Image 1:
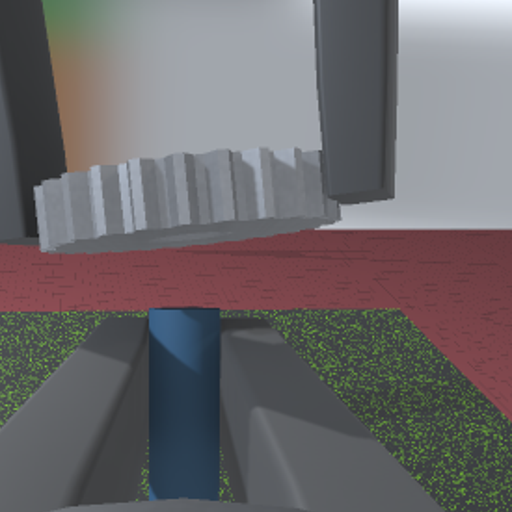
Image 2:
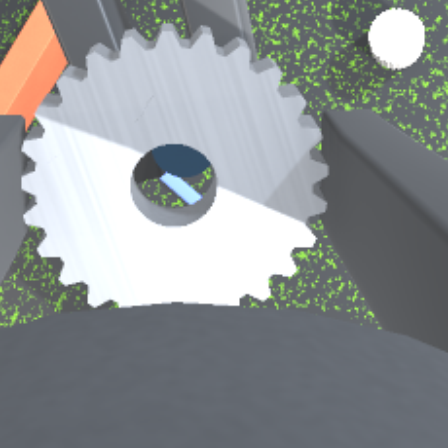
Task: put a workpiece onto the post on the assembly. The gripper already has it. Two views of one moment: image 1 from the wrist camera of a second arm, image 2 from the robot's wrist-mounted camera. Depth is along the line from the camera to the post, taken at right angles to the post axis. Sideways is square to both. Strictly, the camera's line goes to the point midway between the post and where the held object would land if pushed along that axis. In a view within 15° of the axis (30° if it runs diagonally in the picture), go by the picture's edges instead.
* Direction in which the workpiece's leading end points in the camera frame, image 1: [0.10, 0.99, 0.06]
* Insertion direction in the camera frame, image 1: [0.00, 1.00, 0.10]
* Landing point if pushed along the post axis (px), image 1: [189, 308]
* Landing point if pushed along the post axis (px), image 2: [180, 150]
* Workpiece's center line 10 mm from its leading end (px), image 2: [173, 184]
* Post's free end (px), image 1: [185, 308]

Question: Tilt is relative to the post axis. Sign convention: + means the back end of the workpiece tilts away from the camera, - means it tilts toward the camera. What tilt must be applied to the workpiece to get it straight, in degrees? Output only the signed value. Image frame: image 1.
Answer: -1.9

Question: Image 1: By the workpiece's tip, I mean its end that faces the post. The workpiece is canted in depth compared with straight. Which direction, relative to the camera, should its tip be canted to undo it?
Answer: Away from the camera
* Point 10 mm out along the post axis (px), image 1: [185, 254]
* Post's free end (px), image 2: [183, 146]
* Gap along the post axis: 13.3 mm

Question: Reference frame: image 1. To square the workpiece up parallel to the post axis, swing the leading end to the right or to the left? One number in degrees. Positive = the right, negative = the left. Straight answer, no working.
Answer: -6.0

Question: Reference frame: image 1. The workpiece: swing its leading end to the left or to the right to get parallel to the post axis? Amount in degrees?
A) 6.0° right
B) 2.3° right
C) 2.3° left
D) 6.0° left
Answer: D

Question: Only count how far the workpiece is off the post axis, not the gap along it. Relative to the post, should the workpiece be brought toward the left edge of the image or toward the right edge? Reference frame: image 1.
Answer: It should be brought toward the left edge.

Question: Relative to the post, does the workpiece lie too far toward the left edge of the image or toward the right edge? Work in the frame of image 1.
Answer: It lies too far toward the right edge.
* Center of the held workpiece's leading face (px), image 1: [190, 237]

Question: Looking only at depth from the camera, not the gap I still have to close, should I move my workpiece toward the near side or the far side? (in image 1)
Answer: Toward the near side.
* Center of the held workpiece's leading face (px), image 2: [173, 169]
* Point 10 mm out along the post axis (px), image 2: [178, 159]
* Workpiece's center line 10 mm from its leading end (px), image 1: [184, 182]
